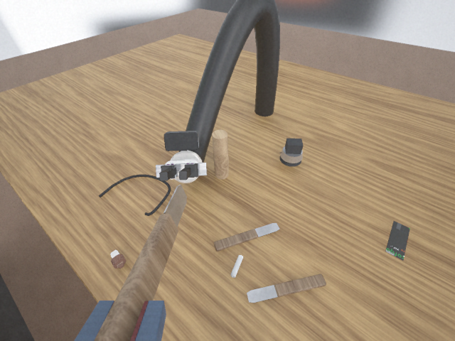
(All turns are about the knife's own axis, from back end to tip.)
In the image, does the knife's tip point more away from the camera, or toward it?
Away
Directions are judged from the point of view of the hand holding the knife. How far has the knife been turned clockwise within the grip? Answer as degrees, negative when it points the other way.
-18.9
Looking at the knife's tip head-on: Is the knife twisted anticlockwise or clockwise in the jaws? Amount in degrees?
18.9 degrees clockwise
